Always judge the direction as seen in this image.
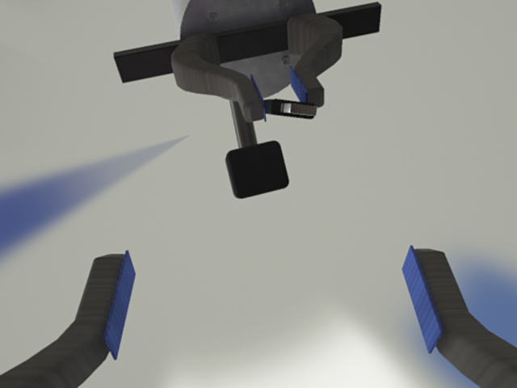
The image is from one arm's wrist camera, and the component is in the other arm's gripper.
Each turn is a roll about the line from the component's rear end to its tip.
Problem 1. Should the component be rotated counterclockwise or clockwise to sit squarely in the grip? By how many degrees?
Counterclockwise, 18 degrees
